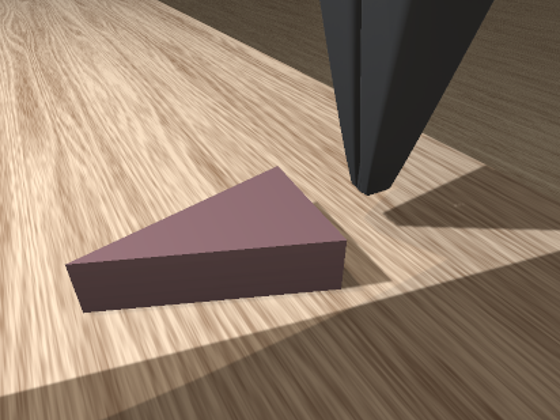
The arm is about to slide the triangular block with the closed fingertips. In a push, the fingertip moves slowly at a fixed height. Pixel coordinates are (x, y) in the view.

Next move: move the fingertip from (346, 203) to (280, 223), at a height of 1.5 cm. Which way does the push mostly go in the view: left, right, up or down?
left

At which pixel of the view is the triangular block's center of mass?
(237, 242)

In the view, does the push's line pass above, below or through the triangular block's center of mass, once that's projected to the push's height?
Through it

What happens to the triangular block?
It slides along with almost no turn.
